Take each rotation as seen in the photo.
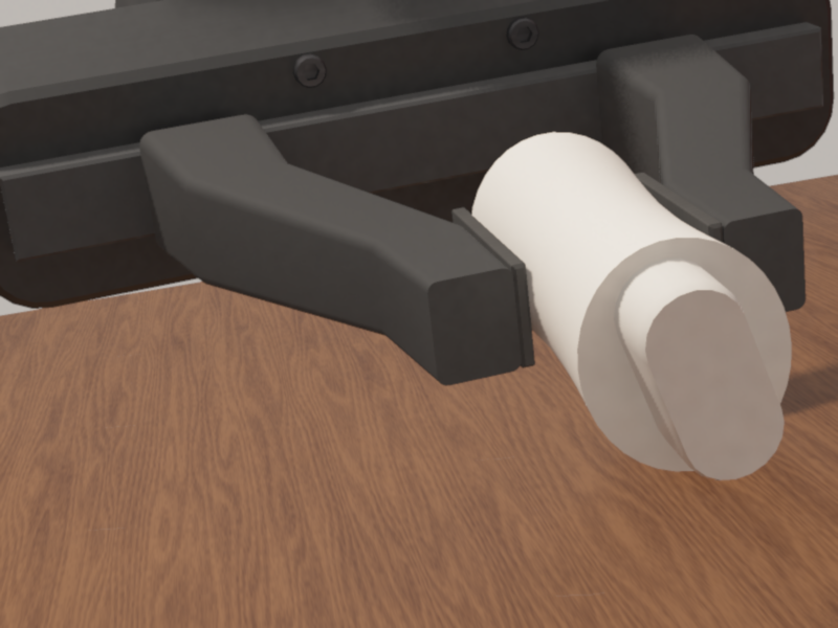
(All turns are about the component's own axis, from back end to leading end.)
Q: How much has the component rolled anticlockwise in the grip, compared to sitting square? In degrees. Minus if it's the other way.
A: +18
